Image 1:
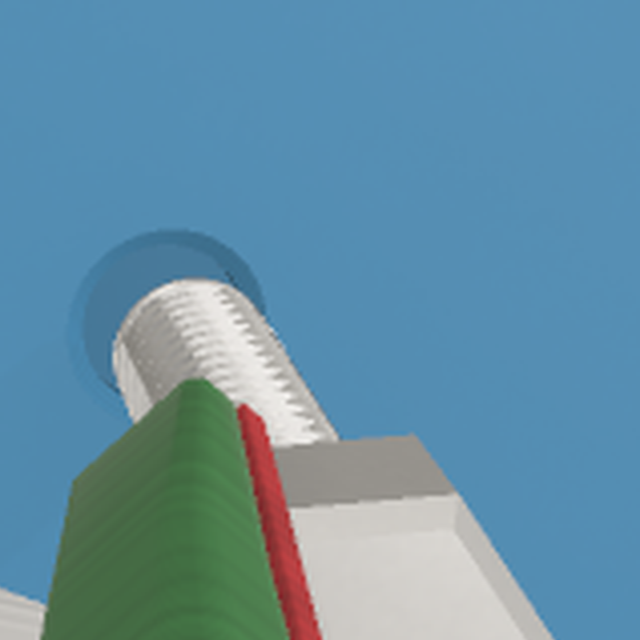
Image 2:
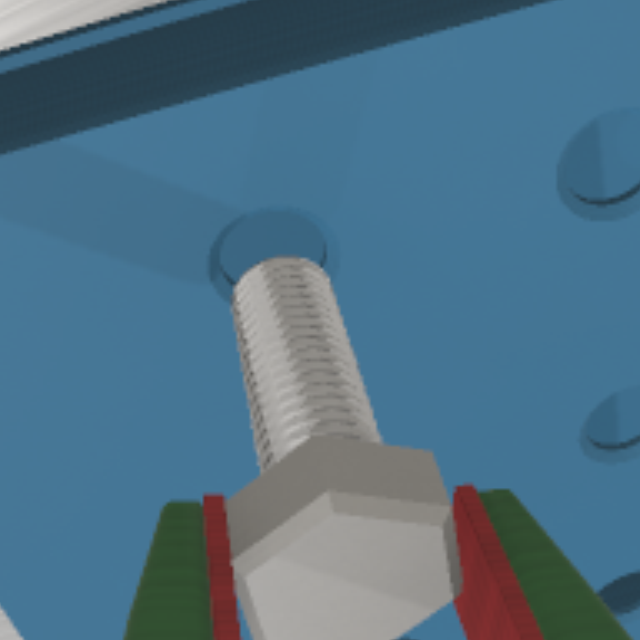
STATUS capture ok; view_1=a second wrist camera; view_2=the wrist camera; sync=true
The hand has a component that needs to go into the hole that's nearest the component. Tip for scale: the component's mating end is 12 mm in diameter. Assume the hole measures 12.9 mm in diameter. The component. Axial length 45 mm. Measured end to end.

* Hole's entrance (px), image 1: [167, 329]
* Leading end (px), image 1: [191, 350]
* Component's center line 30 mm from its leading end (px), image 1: [288, 545]
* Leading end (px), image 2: [281, 298]
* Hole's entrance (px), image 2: [274, 262]
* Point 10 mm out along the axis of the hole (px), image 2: [284, 315]
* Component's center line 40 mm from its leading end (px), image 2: [342, 548]
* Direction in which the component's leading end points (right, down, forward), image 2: [-0.03, -0.43, 0.90]
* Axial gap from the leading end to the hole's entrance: 0.6 cm
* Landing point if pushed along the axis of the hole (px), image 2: [275, 264]
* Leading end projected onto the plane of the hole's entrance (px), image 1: [170, 325]

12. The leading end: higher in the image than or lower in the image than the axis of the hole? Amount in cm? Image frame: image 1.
0.0 cm

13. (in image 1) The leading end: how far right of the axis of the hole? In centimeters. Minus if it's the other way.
0.0

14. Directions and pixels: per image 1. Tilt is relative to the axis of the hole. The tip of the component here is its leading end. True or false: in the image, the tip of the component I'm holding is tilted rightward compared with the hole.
True

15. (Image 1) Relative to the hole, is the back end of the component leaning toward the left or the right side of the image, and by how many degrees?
Toward the left side, 4.4 degrees

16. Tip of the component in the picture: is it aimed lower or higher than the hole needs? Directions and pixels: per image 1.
higher

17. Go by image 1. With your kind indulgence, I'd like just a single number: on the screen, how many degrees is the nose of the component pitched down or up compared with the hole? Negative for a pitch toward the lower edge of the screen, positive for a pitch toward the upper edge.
+3.6°
